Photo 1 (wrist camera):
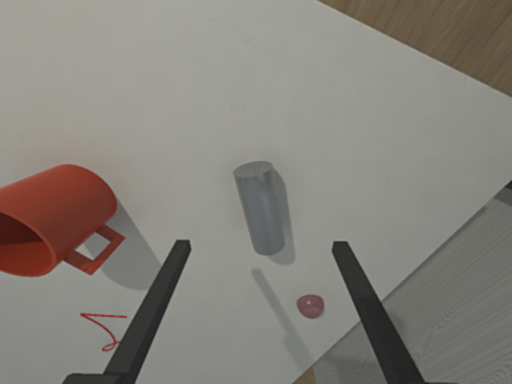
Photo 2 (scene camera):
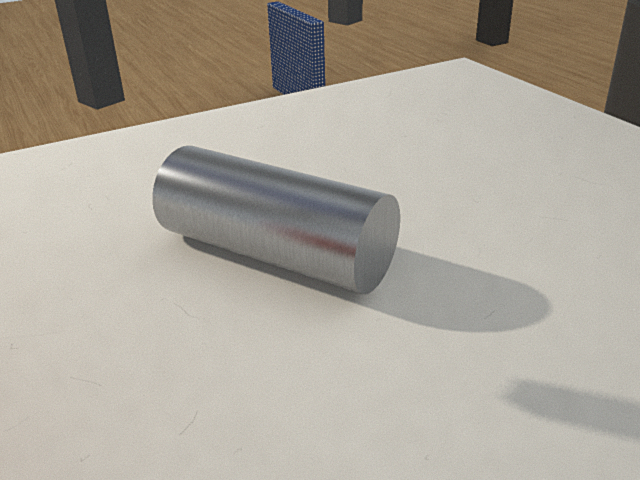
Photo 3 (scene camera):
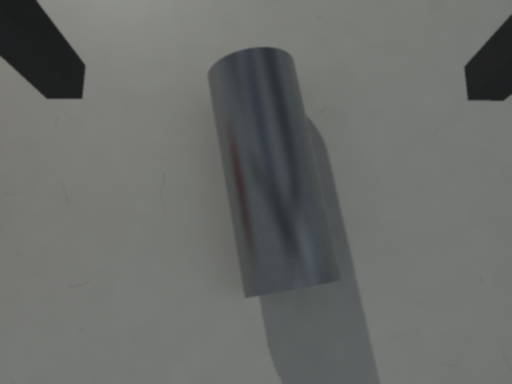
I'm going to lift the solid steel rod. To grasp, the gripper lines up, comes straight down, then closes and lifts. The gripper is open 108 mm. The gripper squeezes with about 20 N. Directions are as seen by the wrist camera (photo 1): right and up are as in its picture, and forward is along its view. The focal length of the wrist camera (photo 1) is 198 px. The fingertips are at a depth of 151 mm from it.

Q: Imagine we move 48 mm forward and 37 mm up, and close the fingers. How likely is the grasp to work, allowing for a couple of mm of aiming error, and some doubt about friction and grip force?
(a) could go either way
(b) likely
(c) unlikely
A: a

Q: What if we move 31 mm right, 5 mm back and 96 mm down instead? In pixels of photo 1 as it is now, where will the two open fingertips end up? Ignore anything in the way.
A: [229, 376] and [377, 379]

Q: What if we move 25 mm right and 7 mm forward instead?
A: [224, 242] and [360, 243]

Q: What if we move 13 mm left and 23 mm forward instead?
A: [185, 237] and [307, 238]

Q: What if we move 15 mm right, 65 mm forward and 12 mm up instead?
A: [224, 217] and [323, 218]

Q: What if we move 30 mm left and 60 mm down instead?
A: [151, 322] and [292, 325]

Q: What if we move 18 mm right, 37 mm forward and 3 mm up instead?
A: [222, 231] and [336, 232]

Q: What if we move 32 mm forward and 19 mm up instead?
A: [202, 215] and [318, 215]

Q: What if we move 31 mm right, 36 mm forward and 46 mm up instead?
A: [235, 186] and [350, 186]
